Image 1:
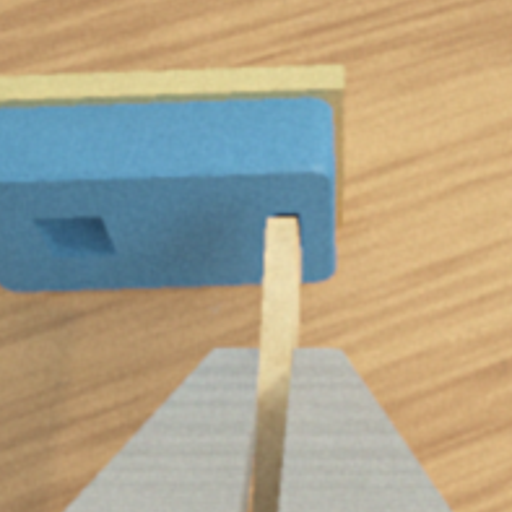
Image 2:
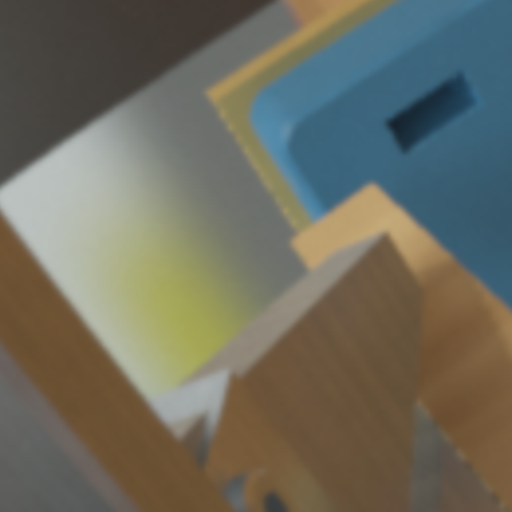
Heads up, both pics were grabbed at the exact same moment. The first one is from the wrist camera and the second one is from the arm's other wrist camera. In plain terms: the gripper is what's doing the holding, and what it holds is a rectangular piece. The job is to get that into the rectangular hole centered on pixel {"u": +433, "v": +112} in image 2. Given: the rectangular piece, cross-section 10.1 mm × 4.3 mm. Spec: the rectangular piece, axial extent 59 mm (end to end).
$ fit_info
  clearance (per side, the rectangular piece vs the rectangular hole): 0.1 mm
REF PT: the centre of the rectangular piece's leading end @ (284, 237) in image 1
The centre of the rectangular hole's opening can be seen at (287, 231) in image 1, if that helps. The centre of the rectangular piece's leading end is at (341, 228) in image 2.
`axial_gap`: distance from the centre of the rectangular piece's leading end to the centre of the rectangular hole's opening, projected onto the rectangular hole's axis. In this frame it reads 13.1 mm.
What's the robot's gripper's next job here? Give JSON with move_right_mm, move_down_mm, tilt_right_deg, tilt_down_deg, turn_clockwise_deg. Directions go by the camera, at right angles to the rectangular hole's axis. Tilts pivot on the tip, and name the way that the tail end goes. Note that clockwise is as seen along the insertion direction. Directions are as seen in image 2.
{"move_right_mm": 14.7, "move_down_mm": -7.7, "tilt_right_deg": -1, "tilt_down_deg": -2, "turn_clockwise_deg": 1}

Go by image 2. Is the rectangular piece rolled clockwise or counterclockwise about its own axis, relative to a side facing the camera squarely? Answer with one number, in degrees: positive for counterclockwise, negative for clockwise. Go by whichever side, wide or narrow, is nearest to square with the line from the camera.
-8.3
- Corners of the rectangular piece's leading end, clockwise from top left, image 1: (267, 218), (296, 218), (300, 255), (273, 256)
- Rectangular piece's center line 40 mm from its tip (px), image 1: (273, 486)
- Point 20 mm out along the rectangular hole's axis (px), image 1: (288, 328)
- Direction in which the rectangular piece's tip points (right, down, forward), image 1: [0.02, -0.90, 0.44]
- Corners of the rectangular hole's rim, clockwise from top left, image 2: (386, 122), (462, 71), (480, 104), (405, 154)
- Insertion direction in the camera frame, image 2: [-0.37, -0.35, 0.86]
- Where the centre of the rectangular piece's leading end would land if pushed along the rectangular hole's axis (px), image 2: (308, 193)
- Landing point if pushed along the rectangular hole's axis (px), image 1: (284, 171)
